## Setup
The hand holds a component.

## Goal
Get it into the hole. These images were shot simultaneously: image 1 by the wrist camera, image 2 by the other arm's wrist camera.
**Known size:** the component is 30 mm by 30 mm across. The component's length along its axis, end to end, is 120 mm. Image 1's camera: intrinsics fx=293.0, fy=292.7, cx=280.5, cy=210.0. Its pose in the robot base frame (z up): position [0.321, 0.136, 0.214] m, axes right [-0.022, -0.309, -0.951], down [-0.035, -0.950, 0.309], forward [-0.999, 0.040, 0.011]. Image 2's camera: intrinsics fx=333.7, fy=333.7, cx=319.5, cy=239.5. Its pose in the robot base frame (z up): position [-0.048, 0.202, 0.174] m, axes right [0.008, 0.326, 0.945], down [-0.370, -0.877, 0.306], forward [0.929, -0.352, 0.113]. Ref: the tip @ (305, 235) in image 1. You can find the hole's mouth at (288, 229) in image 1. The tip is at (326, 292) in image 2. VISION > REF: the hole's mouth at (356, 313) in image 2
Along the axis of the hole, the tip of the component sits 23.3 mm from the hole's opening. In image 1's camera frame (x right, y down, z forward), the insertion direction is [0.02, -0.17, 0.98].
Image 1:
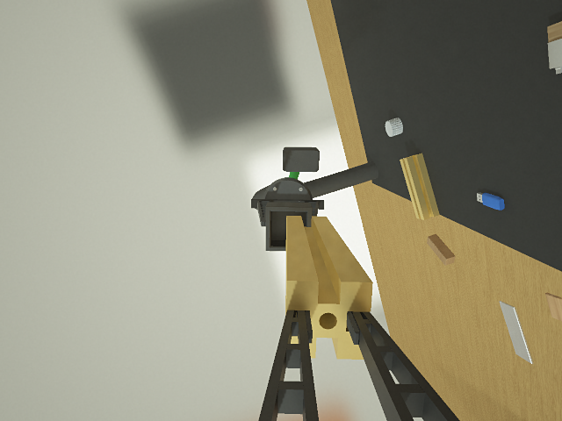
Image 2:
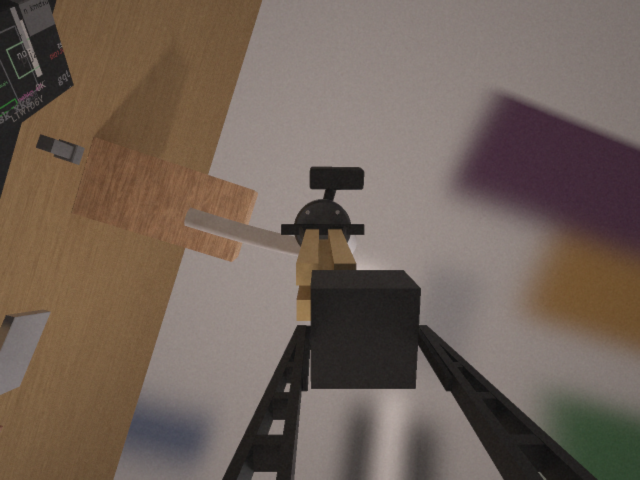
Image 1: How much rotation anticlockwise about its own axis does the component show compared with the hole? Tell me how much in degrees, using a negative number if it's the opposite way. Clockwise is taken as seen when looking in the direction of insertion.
0
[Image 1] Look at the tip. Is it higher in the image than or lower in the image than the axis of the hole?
Higher
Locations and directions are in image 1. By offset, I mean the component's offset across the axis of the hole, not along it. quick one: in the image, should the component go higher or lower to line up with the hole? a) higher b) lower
b
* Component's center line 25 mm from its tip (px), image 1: (308, 244)
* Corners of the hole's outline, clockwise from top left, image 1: (270, 211), (307, 212), (306, 247), (270, 246)
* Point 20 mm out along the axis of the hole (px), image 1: (288, 235)
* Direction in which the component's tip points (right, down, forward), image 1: [0.02, -0.17, 0.98]
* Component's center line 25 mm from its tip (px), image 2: (325, 278)
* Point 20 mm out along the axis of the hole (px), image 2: (352, 297)
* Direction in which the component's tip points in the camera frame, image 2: [0.00, 0.17, -0.99]
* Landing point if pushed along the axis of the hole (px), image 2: (327, 310)
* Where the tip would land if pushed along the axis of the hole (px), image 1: (303, 228)
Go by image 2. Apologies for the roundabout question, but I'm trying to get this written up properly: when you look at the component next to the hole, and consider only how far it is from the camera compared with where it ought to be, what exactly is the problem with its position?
It's too close to the camera
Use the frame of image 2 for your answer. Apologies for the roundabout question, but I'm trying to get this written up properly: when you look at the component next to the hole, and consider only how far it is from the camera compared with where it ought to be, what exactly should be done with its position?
Move it farther from the camera
